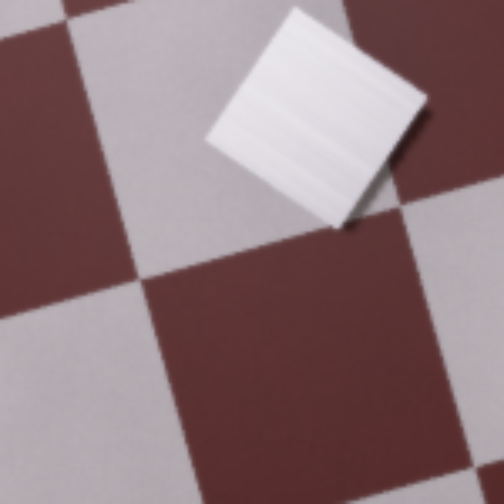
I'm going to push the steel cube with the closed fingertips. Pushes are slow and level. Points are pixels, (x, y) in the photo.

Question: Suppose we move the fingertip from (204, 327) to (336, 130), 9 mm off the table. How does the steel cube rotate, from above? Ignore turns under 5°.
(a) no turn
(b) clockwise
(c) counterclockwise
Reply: c
